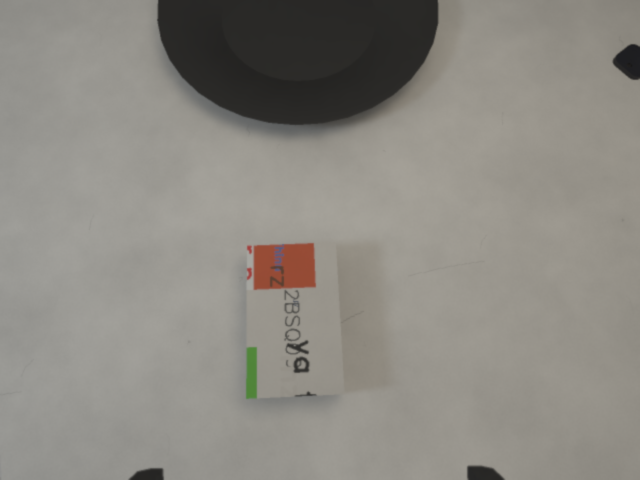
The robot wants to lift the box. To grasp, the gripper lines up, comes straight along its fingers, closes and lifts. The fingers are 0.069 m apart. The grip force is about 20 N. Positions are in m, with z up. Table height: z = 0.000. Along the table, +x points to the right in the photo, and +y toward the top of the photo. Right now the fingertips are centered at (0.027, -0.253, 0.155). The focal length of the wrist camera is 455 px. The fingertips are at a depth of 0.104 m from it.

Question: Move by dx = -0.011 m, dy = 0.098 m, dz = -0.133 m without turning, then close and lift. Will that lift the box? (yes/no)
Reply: no

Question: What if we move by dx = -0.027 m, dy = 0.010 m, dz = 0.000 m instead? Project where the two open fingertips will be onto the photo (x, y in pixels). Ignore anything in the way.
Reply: (51, 425) and (347, 423)

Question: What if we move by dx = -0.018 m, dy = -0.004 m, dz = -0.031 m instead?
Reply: (134, 470) and (373, 468)
